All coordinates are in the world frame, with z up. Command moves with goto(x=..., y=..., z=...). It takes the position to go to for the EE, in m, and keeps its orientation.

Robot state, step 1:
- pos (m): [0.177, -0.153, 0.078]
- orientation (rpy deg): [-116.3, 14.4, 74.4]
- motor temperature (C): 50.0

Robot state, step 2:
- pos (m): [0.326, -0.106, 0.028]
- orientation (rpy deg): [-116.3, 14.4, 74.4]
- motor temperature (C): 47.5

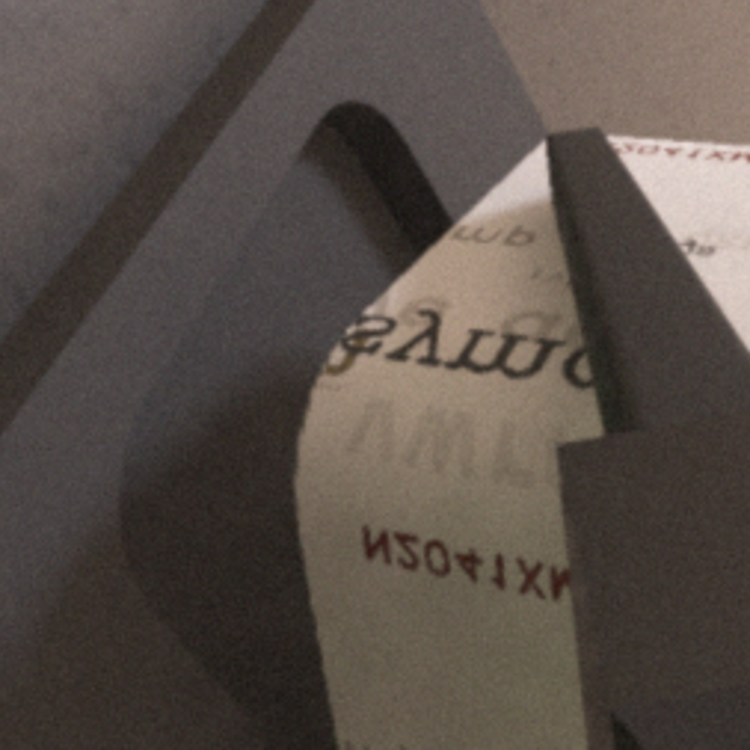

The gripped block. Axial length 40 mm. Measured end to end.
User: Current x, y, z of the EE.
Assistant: [0.326, -0.106, 0.028]
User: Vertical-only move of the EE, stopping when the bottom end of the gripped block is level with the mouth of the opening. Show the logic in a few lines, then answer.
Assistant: Now at [0.326, -0.106, 0.028]
Move by [0.000, 0.000, -0.011]
x: 0.326 + 0.000 = 0.326
y: -0.106 + 0.000 = -0.106
z: 0.028 - 0.011 = 0.017
Answer: goto(x=0.326, y=-0.106, z=0.017)
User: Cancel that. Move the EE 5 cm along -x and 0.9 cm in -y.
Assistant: goto(x=0.276, y=-0.115, z=0.028)
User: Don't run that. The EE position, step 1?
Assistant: [0.177, -0.153, 0.078]
